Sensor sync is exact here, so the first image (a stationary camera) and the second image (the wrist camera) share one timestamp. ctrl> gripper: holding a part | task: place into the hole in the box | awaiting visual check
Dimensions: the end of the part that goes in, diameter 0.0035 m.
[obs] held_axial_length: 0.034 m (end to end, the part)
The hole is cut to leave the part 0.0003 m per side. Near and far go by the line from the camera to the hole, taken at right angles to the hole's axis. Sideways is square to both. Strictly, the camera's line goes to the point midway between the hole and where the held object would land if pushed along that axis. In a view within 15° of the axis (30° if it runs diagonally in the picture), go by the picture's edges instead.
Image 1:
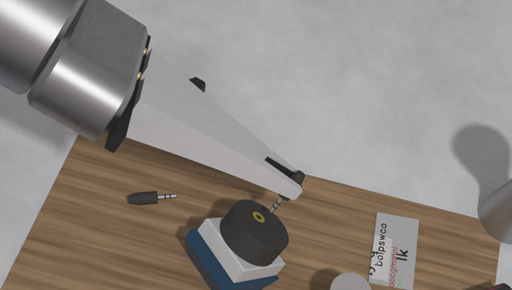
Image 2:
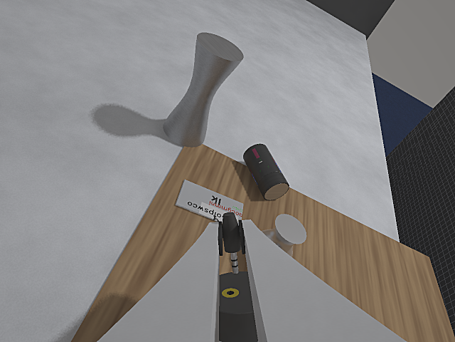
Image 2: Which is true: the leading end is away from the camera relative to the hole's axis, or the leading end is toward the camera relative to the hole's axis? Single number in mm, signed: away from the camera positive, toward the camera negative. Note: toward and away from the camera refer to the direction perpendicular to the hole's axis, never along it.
3
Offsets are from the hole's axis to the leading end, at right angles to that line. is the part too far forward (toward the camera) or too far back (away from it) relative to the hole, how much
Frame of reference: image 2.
too far back, 3 mm
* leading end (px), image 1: (271, 211)
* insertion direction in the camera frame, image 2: [0.05, 0.98, 0.19]
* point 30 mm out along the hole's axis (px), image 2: (227, 241)
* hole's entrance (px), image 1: (258, 217)
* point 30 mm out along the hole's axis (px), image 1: (285, 185)
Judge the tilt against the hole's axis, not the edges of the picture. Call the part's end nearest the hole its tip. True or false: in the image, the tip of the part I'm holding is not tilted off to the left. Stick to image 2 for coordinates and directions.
True
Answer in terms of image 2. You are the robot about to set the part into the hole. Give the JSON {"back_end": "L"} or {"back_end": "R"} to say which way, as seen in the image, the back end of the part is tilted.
{"back_end": "L"}
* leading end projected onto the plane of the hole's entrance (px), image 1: (262, 222)
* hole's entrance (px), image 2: (230, 292)
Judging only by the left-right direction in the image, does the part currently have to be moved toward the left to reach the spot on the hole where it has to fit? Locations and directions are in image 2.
Yes
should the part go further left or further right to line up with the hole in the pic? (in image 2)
further left
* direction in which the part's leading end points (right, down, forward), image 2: [0.11, 0.97, 0.20]
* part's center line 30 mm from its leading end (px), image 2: (229, 221)
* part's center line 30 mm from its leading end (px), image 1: (297, 178)
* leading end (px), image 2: (235, 273)
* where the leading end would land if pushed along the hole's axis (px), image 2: (236, 289)
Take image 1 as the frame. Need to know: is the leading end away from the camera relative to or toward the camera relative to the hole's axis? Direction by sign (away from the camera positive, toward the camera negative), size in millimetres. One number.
-2
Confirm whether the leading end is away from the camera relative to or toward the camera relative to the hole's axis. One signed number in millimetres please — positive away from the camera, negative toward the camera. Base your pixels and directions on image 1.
-2
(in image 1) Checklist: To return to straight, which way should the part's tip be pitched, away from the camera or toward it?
The tip should be pitched 3° away from the camera.
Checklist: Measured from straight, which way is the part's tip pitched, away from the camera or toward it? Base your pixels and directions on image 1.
The tip is pitched 3° toward the camera.
